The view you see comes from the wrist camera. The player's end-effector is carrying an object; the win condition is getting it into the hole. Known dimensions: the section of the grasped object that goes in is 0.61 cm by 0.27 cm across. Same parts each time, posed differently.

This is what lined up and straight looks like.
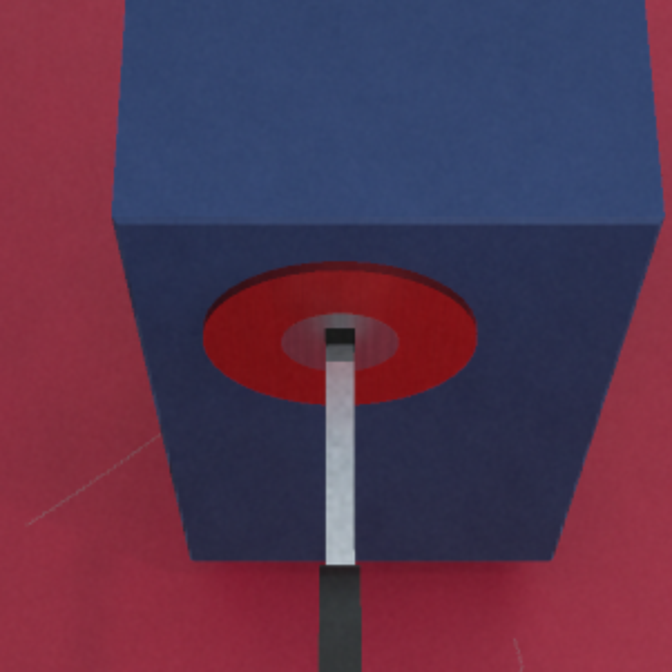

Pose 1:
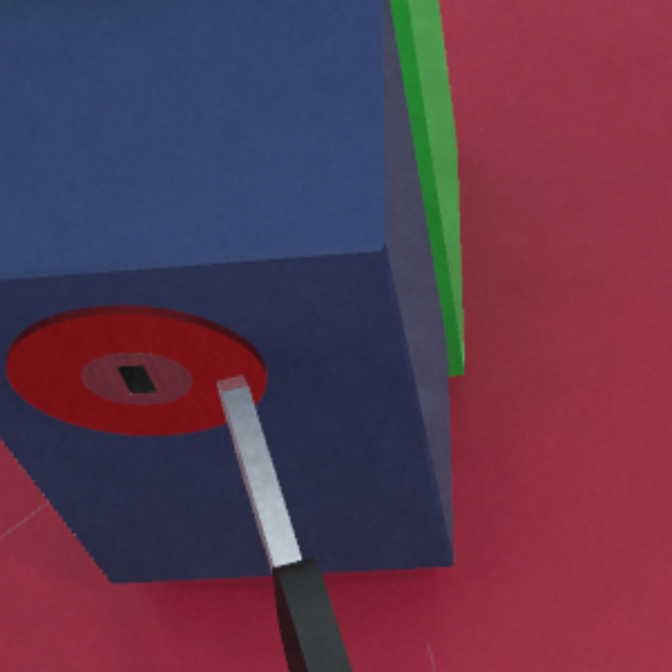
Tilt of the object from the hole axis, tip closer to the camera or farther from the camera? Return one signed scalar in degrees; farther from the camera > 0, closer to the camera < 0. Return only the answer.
10

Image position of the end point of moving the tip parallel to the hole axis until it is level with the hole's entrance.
(231, 355)

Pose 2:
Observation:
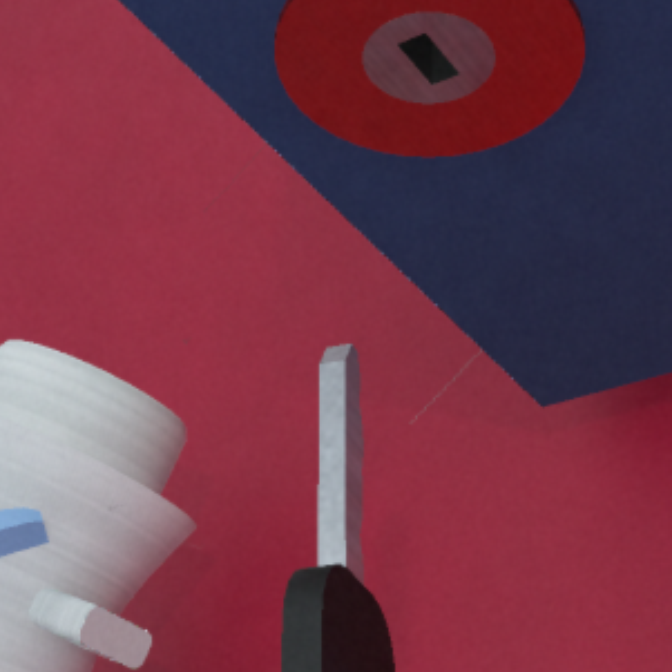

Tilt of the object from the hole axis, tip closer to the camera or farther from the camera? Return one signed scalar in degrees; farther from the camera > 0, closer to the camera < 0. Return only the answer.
-3

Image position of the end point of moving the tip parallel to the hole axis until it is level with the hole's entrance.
(346, 236)

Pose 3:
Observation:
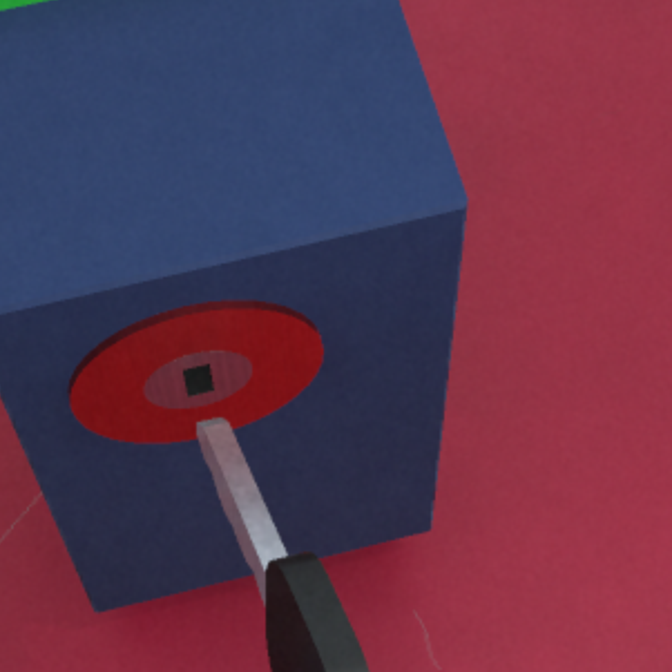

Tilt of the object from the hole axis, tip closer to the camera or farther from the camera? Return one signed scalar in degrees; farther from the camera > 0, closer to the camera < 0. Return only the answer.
17

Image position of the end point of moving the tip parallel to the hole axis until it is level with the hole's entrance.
(198, 387)

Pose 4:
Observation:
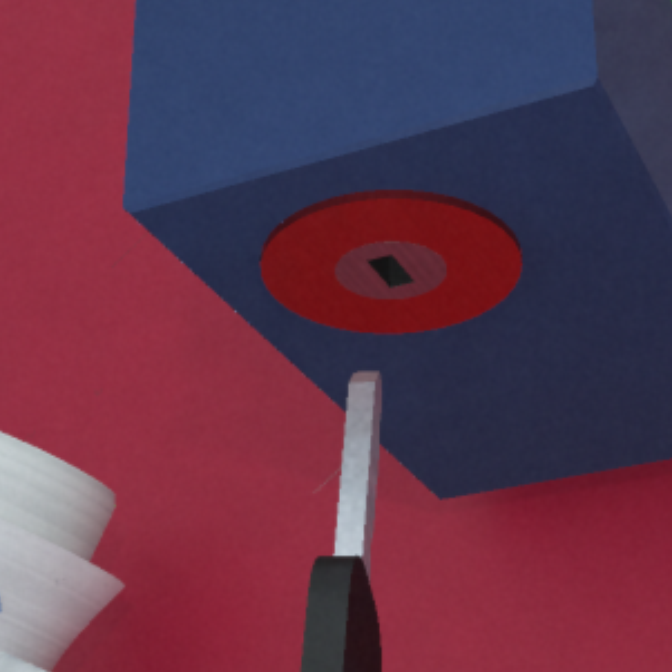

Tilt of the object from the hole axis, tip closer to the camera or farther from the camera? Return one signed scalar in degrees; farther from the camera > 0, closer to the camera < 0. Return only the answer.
10

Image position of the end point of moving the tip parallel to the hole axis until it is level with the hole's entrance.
(367, 279)
